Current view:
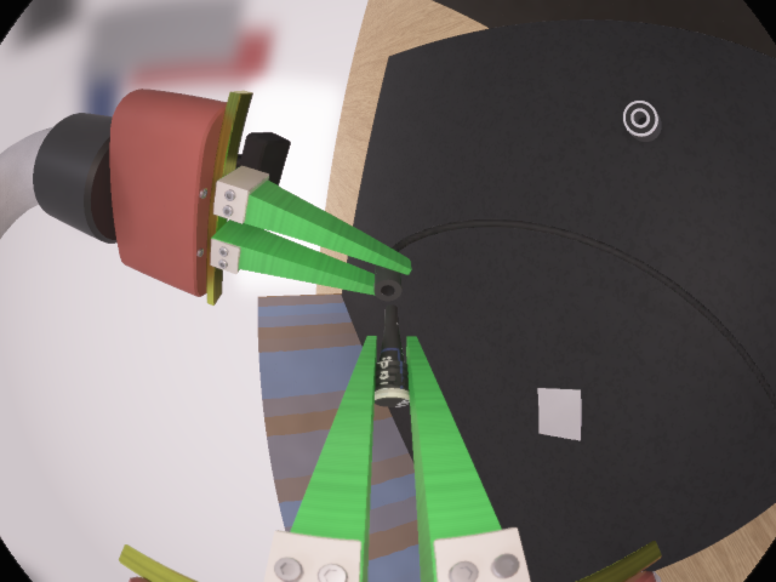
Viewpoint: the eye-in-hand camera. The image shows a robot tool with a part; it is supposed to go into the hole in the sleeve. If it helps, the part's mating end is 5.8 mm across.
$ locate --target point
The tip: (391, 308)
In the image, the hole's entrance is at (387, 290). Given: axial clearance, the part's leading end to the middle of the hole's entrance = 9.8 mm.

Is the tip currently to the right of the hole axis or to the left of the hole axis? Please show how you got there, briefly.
Tip at (391, 308), hole at (387, 290)
Gap along the axis ≈ 9.8 mm
Pushed straight in, it lands at (391, 294)
Its miss has a component of 3.1 px to the right
Scale that way ≈ 2.06 px/mm
Offset = 3.1 / 2.06 = 1.5 mm
So: Right
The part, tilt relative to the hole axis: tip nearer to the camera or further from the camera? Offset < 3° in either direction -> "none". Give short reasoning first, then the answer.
Tip at (391, 308)
30 mm back along its center line: (391, 368)
If it were straight, that would be at (392, 360)
The difference has a component of 8.5 px further from the camera
At about 1.45 px/mm, that's 8.5 / 1.45 = 5.9 mm
Its rear end leans asin(5.9 / 30) = 11° that way, so its tip points nearer to the camera
So: Nearer
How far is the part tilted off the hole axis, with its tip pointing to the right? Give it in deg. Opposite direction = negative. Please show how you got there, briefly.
Tip at (391, 308)
30 mm back along its center line: (391, 368)
If it were straight, that would be at (392, 360)
The difference has a component of 1.4 px to the left
At about 2.51 px/mm, that's 1.4 / 2.51 = 0.6 mm
Its rear end leans asin(0.6 / 30) = 1° that way, so its tip points to the right
So: 1
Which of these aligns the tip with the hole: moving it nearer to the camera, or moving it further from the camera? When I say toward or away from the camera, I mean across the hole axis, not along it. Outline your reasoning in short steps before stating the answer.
Tip at (391, 308), hole at (387, 290)
Gap along the axis ≈ 9.8 mm
Pushed straight in, it lands at (391, 294)
Its miss has a component of 4.0 px further from the camera
Scale that way ≈ 1.58 px/mm
Offset = 4.0 / 1.58 = 2.5 mm
So: Nearer
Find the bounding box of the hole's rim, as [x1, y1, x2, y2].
[381, 285, 394, 296]
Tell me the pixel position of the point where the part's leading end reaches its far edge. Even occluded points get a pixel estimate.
(391, 311)
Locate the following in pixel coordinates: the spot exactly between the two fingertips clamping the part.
(391, 343)
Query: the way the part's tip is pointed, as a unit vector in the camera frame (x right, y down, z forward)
[0.00, -0.77, 0.63]
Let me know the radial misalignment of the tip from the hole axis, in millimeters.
3.0
